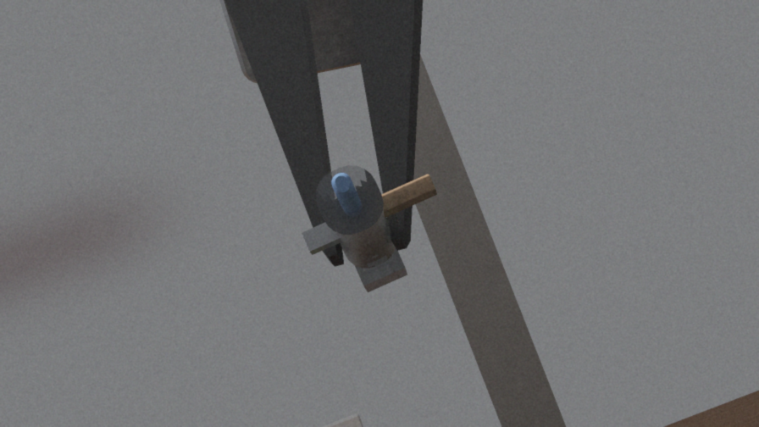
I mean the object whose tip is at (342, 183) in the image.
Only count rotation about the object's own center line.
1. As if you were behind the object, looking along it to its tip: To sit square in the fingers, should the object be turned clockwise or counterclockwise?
Counterclockwise
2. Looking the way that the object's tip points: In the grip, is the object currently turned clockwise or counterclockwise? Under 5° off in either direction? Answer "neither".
Clockwise
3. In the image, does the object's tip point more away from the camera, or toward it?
Toward
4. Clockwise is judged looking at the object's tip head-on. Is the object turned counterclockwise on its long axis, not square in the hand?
Yes
